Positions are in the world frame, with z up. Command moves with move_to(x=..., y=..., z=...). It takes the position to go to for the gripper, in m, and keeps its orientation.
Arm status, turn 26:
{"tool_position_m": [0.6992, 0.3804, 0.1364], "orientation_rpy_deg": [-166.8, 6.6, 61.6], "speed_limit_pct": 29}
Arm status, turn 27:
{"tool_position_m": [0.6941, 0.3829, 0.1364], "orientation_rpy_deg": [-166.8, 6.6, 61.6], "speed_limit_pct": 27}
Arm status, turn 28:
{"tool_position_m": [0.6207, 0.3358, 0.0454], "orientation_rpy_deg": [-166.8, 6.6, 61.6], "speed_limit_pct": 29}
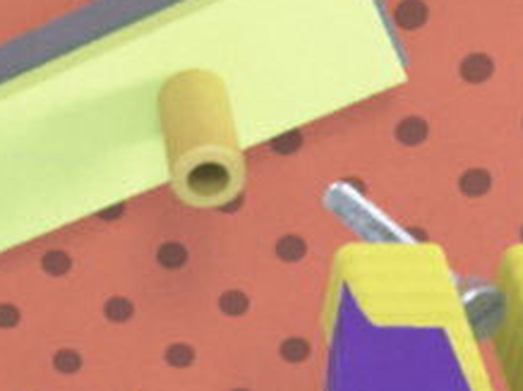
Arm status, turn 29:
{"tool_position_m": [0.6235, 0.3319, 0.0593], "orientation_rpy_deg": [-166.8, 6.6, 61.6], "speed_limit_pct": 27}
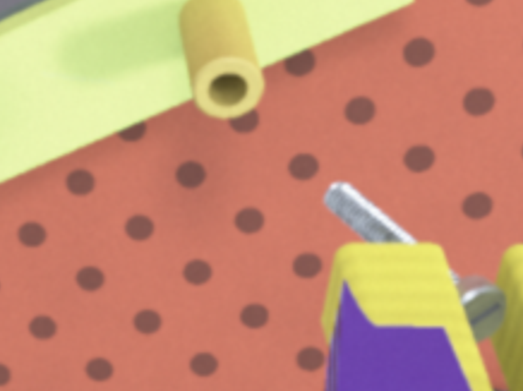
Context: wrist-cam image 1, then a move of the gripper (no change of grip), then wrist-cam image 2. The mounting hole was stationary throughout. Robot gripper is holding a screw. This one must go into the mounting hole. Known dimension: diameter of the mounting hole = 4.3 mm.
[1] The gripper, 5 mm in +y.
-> move_to(x=0.6235, y=0.3369, z=0.0593)
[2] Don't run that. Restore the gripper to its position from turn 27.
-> move_to(x=0.6941, y=0.3829, z=0.1364)
